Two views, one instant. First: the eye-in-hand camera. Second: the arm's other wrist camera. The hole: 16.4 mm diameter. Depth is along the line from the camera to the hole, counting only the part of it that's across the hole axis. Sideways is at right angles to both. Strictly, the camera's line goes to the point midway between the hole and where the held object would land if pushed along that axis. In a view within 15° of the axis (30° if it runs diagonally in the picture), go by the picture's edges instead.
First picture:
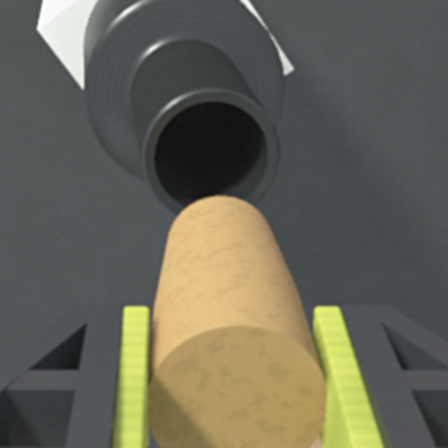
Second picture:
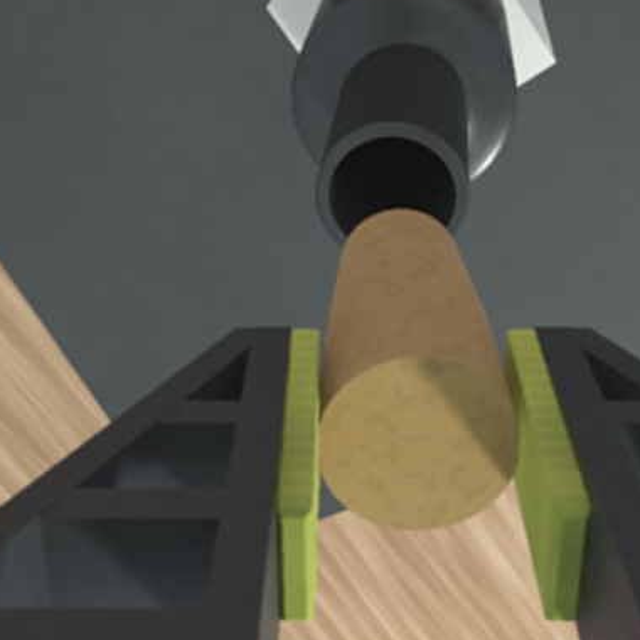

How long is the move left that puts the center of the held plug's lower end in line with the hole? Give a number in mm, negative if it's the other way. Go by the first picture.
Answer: -2.9
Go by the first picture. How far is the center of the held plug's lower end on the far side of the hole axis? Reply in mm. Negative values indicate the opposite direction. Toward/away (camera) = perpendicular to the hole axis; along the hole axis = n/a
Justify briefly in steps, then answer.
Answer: The first picture: tip at [220, 245], hole at [211, 157]
The second picture: tip at [399, 264], hole at [392, 197]
Let g be the gap along the axis, d the offset away from the first picture's camera, and s the offset to the right in the first picture
s ≈ -2.9 mm
In the first picture it looks 10.1 mm out along the axis: 0.31 g + 0.95 d + 0.03 s = 10.1
In the second picture it looks 7.1 mm out along the axis: 0.38 g - 0.83 d + 0.4 s = 7.1
Solving: g = 26.4 mm, d = 2.1 mm
Answer: 2.1
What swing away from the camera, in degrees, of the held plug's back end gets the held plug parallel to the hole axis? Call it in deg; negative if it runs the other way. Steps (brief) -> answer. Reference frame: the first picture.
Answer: If it were straight, the held plug would be seen about 23° from end-on
It's seen about 24° from end-on
Its back end leans 24 - 23 = 1° away from the camera, so its tip points towards the camera
Answer: -1
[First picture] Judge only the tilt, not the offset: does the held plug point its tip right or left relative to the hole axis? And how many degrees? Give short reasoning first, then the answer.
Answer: Tip at [220, 245]
30 mm back along its center line: [233, 372]
If it were straight, that would be at [259, 361]
The difference has a component of 28.0 px left
At about 10.59 px/mm, that's 28.0 / 10.59 = 2.6 mm
Its back end leans asin(2.6 / 30) = 5° that way, so its tip points right
Answer: right, 5 degrees
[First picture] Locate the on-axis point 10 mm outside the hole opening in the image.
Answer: [220, 179]
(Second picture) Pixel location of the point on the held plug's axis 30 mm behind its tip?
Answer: [414, 408]
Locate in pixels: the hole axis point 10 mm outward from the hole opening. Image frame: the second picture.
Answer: [388, 228]
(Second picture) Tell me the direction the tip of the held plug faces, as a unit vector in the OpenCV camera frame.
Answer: [0.00, -0.44, 0.90]
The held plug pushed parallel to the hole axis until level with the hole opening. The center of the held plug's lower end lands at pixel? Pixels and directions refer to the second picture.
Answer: [407, 175]
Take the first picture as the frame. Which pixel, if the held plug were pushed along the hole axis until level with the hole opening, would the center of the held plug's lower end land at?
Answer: [197, 178]
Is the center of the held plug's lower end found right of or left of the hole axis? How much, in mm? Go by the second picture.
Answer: right, 1.7 mm
